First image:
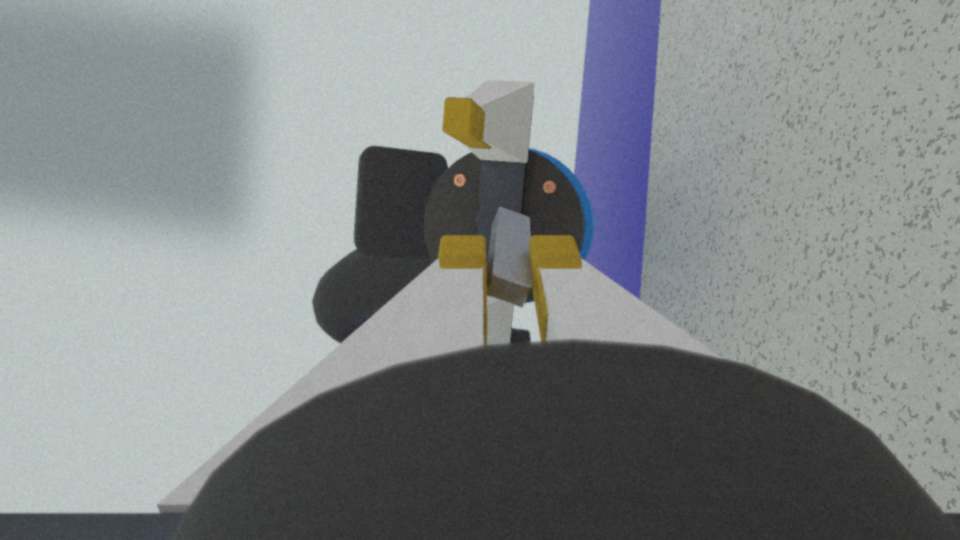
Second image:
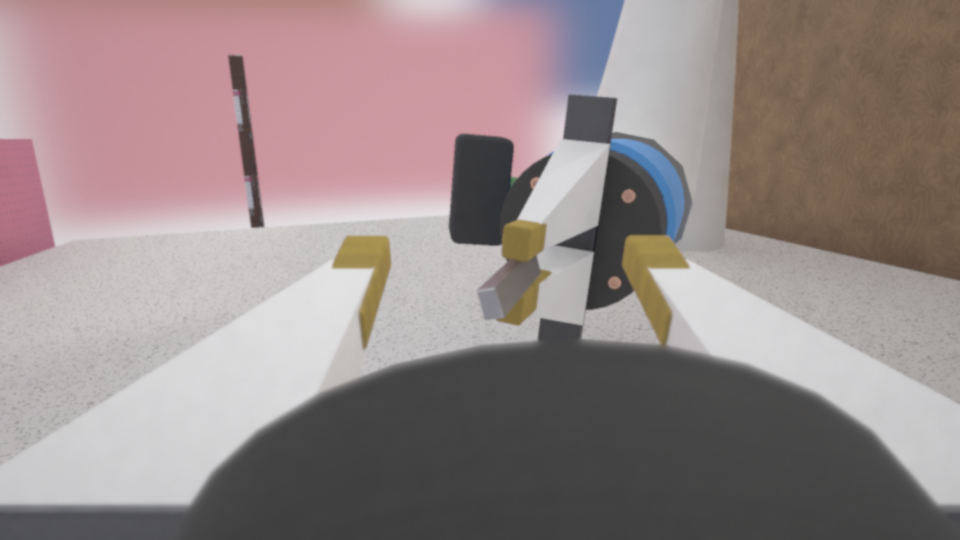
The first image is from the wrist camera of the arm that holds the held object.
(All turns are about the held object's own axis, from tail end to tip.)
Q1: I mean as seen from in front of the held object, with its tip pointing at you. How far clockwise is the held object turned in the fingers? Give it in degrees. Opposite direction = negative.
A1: -20
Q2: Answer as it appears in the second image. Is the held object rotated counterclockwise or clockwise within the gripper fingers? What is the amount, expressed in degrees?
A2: counterclockwise, 20°
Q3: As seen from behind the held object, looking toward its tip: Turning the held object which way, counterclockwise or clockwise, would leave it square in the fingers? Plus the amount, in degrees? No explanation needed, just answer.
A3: counterclockwise, 20°
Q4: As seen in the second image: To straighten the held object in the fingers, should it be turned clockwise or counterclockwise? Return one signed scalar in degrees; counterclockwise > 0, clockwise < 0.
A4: -20
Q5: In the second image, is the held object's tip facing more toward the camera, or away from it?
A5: toward
